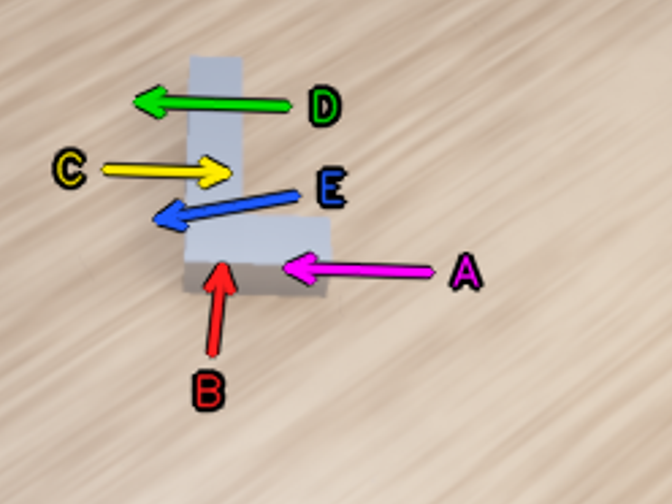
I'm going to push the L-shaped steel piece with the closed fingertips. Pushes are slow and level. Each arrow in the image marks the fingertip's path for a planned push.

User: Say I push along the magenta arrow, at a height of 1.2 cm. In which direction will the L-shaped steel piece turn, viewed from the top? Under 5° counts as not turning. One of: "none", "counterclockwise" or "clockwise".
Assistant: clockwise

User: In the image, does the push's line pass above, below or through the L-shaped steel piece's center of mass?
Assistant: Below it

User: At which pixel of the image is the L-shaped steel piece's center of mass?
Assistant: (230, 191)

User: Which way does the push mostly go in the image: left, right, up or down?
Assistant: left

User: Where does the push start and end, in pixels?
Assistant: From (429, 272) to (289, 268)
